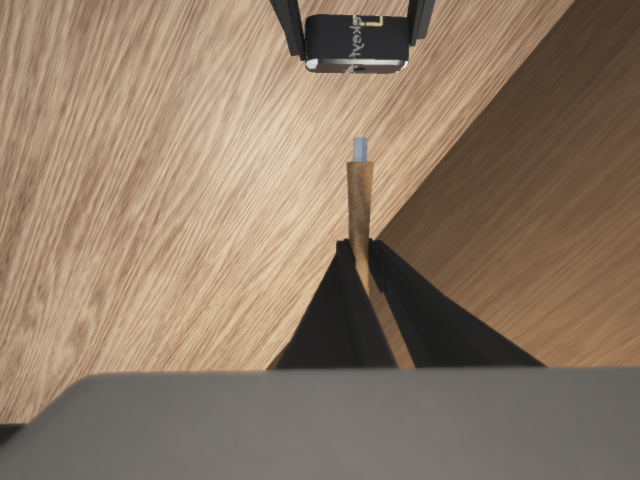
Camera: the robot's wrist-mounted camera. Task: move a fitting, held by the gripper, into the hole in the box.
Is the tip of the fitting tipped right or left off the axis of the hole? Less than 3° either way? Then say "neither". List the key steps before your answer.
Tip at [360, 137]
50 mm back along its center line: [358, 254]
If it were straight, that would be at [358, 254]
The difference has a component of 0.0 px left
At about 2.27 px/mm, that's 0.0 / 2.27 = 0.0 mm
Its back end leans asin(0.0 / 50) = 0° that way
=> neither
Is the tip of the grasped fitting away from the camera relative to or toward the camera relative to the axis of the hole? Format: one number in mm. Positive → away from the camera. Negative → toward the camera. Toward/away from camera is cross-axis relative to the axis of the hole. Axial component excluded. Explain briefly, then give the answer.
Tip at [360, 137], hole at [358, 69]
Gap along the axis ≈ 26.4 mm
Pushed straight in, it lands at [361, 68]
Its miss has a component of 0.8 px toward the camera
Scale that way ≈ 0.57 px/mm
Offset = 0.8 / 0.57 = 1.4 mm
=> -1.4
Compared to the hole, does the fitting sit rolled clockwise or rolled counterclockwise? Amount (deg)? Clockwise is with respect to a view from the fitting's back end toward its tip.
Unclear from this view: somewhere between 23° clockwise and 9° counterclockwise. A closer look or another angle would help.
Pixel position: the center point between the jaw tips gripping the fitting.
[357, 251]
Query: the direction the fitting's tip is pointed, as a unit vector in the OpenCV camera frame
[-0.01, -0.97, -0.24]
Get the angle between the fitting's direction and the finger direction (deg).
92°
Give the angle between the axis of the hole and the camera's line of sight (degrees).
78°
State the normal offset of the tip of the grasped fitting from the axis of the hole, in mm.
1.9 mm
